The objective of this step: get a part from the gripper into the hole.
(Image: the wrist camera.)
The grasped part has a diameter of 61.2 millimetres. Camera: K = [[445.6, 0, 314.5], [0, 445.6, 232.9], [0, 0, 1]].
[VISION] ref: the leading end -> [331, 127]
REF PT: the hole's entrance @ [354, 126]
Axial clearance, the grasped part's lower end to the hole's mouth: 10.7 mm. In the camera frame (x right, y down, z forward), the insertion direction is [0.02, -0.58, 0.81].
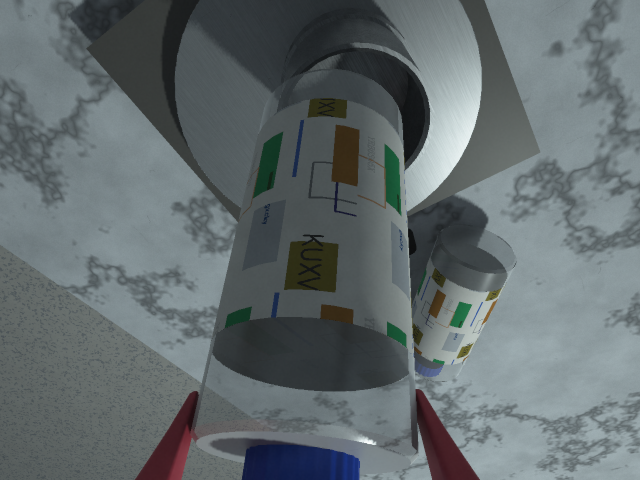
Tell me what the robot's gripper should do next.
Swing the part's rear end 6 degrees right and 18 degrees towards the camera, pivoting on its leading end. Move the part 10.4 mm right and 5.1 mm away from the camera. Then push it straight in.

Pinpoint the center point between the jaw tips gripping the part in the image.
[306, 396]

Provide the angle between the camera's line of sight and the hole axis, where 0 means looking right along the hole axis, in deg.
22 degrees

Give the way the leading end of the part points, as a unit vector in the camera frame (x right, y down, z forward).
[0.08, -0.81, 0.58]

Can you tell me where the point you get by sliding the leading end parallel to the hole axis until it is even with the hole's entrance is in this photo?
[331, 118]
